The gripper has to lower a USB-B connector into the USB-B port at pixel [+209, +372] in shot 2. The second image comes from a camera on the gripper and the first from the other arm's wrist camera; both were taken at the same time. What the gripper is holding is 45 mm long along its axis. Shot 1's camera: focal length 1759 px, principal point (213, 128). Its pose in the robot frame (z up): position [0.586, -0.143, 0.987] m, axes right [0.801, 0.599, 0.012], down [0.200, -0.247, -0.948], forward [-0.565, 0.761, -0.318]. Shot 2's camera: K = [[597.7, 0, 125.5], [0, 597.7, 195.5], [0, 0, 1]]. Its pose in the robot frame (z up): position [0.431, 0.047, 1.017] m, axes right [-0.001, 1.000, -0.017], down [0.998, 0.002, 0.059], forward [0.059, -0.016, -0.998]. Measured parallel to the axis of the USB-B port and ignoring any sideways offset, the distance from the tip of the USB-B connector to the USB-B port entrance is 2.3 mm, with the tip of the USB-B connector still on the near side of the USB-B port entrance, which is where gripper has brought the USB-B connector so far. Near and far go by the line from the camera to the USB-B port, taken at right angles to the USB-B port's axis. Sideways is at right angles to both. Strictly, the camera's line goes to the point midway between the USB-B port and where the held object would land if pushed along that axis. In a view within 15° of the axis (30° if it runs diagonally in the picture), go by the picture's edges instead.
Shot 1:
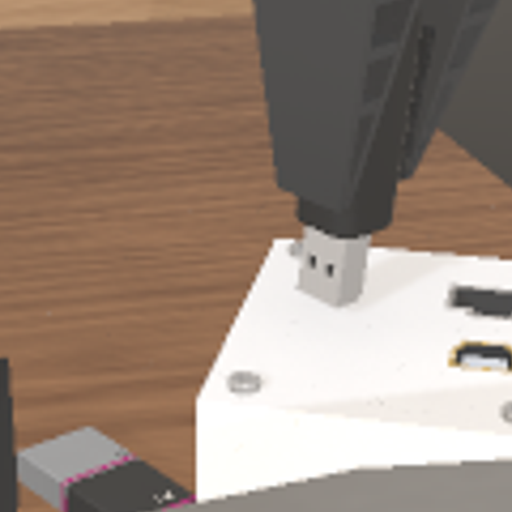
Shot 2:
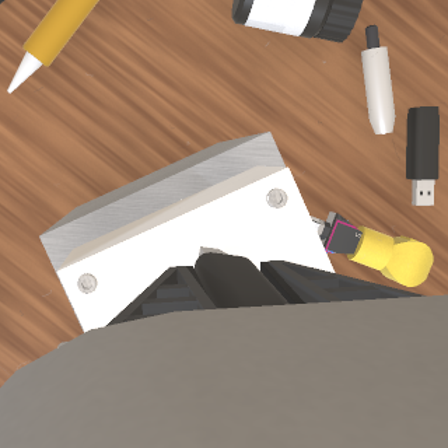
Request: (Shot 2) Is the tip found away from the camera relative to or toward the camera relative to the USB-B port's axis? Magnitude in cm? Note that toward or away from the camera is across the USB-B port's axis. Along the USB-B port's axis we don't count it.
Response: toward, 2.37 cm
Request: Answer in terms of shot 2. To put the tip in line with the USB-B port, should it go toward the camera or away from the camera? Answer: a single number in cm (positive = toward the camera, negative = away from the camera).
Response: -2.37
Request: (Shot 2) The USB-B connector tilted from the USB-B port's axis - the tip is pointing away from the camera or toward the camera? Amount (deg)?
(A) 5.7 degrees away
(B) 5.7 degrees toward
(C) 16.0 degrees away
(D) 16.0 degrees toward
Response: B
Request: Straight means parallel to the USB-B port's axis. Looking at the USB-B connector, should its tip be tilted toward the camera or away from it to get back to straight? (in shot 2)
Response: away
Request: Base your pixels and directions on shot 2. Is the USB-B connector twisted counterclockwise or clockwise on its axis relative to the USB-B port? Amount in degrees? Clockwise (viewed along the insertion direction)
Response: clockwise, 32.5 degrees
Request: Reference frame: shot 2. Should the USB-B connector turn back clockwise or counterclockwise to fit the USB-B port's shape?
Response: counterclockwise
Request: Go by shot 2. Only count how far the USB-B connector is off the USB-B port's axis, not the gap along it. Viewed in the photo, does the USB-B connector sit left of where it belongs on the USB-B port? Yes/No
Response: No
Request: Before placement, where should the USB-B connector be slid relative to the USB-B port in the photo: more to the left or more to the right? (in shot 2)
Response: It should be slid more to the left.
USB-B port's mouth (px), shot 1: (485, 356)
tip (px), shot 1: (332, 294)
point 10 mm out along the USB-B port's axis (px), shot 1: (489, 292)
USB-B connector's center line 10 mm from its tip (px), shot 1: (341, 234)
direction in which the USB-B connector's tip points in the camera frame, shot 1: [-0.11, 0.93, 0.34]
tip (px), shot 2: (212, 264)
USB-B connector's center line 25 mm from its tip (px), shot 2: (234, 299)
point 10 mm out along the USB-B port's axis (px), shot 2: (214, 388)
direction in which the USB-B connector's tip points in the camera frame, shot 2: [-0.02, -0.15, 0.99]
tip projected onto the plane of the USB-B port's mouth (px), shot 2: (211, 263)
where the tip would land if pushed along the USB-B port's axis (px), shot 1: (331, 308)
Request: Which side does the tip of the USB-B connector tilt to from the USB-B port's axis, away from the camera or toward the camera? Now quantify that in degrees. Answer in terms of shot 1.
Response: away, 0.6 degrees
